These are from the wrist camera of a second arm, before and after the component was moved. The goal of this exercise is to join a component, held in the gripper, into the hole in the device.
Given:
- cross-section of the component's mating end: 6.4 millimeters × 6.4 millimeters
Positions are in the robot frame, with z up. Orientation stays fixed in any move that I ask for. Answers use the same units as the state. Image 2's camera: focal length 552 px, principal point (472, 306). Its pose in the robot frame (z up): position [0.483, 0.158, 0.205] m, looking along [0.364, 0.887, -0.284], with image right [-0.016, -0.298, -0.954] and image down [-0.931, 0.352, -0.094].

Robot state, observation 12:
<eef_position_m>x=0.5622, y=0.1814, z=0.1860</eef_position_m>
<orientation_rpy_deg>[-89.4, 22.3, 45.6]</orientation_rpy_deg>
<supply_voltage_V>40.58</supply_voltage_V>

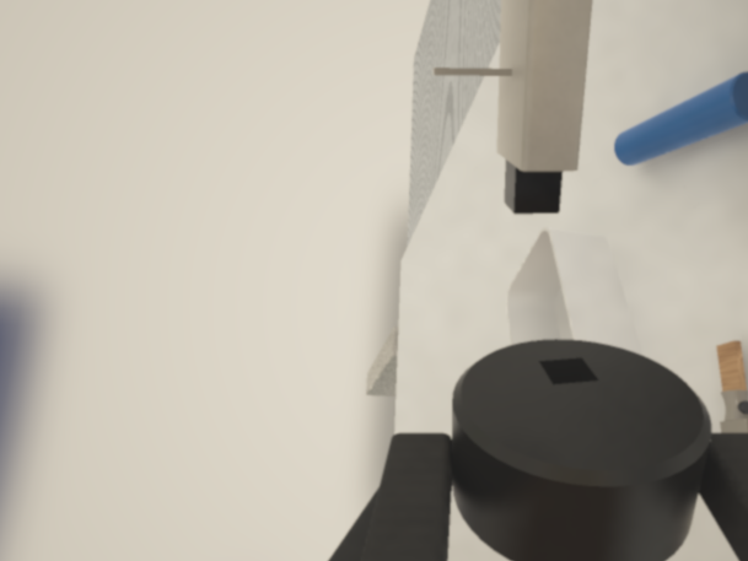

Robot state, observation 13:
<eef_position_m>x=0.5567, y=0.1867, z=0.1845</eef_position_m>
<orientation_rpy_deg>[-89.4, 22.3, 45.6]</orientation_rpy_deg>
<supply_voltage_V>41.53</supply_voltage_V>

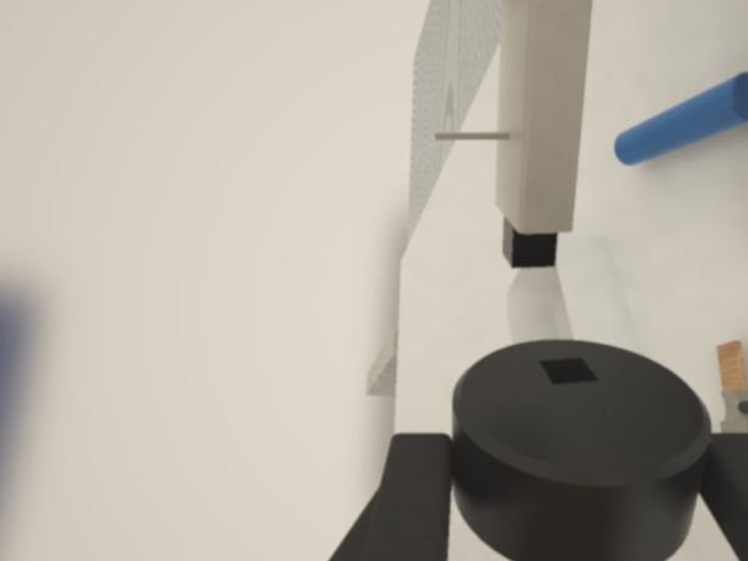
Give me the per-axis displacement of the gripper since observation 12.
x=-0.0055, y=0.0053, z=-0.0015

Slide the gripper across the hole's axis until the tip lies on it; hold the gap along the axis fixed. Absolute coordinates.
x=0.5535, y=0.1819, z=0.1793

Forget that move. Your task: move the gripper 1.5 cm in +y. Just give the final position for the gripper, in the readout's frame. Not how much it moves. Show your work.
Now at x=0.5567, y=0.1867, z=0.1845
Move by x=0.0000, y=0.0150, z=0.0000
x: 0.5567 + 0.0000 = 0.5567
y: 0.1867 + 0.0150 = 0.2017
z: 0.1845 + 0.0000 = 0.1845
So: x=0.5567, y=0.2017, z=0.1845
